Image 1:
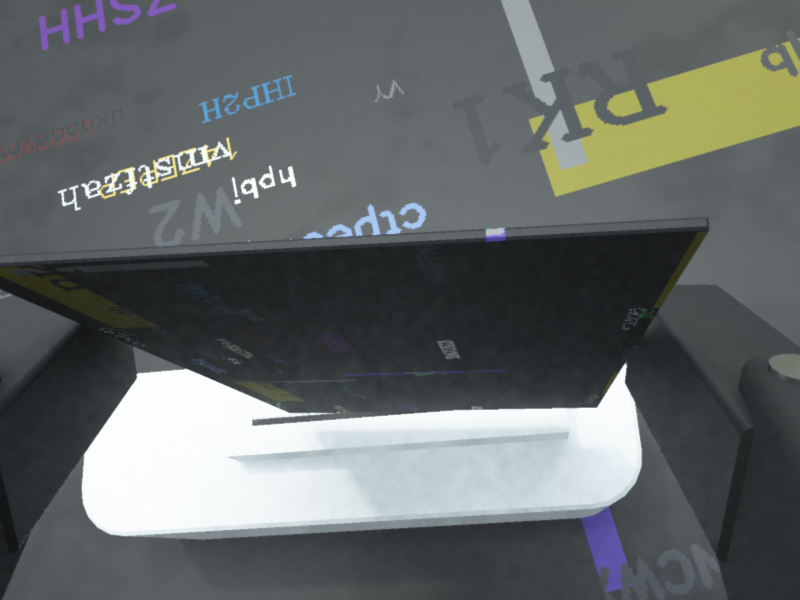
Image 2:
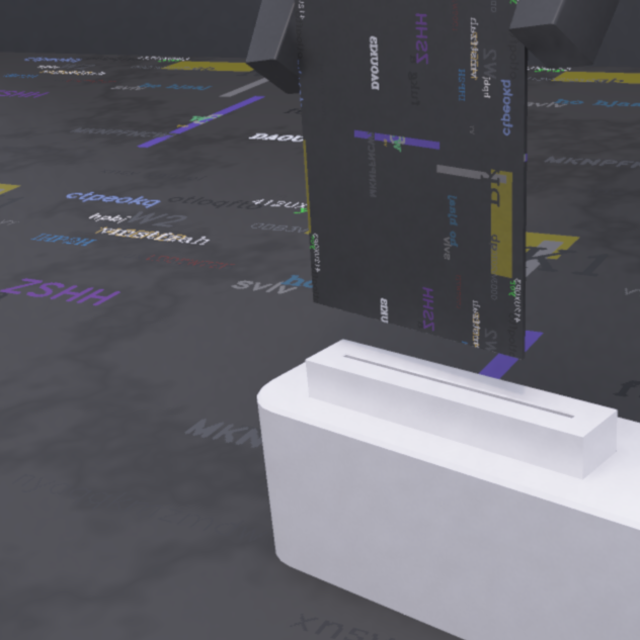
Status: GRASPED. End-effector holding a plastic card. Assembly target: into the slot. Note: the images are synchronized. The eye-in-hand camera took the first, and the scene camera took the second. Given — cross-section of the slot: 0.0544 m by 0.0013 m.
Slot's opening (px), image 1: [389, 411]
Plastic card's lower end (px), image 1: [439, 408]
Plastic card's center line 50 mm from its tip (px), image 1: [390, 350]
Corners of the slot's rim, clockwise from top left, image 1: [256, 418], [529, 397], [530, 404], [256, 425]
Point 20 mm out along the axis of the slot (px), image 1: [368, 390]
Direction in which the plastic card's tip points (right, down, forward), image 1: [0.16, 0.26, 0.95]
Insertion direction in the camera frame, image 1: [0.16, 0.30, 0.94]
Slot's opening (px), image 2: [451, 383]
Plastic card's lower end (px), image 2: [411, 328]
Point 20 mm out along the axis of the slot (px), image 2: [446, 287]
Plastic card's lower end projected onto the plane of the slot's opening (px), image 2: [414, 368]
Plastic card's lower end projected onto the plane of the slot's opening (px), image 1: [444, 416]
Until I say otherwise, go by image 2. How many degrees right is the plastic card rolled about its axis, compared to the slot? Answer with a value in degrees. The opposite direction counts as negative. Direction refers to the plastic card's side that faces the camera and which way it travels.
-3
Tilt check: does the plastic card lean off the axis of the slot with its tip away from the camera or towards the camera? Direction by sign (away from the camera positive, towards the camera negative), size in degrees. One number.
-2
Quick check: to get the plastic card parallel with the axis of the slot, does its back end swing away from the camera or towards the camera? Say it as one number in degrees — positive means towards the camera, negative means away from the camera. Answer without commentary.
2
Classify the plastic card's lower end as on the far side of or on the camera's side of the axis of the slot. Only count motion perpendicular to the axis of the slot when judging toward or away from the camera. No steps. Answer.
Far side
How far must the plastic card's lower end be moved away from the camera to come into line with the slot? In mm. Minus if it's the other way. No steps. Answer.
-8
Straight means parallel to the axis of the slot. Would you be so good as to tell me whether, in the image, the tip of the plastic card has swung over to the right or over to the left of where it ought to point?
It has swung 2° over to the left.
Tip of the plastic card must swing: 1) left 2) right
2
